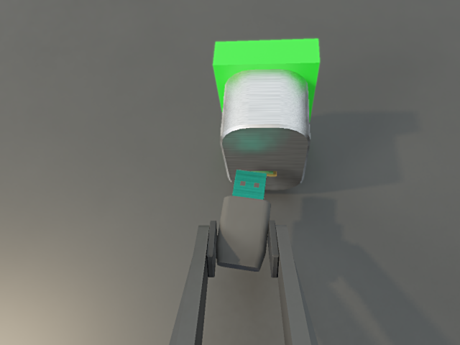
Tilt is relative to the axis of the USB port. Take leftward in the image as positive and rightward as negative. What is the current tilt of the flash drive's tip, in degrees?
-5°
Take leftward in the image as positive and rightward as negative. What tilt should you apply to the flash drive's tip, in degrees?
5°
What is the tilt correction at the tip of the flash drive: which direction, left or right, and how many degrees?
Left, 5°
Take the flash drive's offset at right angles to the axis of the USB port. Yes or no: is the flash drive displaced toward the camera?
Yes
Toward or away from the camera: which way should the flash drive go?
Away from the camera
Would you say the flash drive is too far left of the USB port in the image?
Yes
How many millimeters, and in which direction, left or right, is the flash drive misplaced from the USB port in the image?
4.3 mm, left
